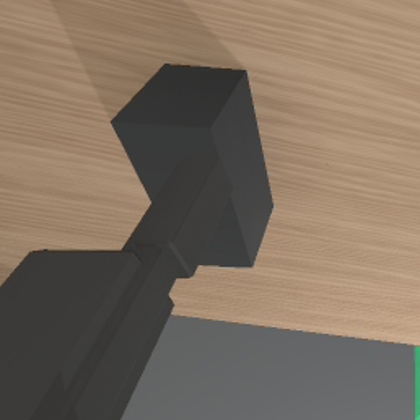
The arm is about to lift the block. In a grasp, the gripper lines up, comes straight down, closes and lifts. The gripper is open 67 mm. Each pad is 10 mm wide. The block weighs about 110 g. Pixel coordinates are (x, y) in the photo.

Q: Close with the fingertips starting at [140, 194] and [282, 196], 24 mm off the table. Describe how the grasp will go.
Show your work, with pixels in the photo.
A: Way in: clear.
The fingers overlap it by 14 mm from their tips.
Width at the pads: 34 mm
Once gripped, the pads press on it about 5° from head-on.
Weight: about 110 g
Center of mass: [212, 174], 9 mm horizontally from the middle of where it's gripped
The pads can hold that.
Answer: It's held firmly, and lifts cleanly.
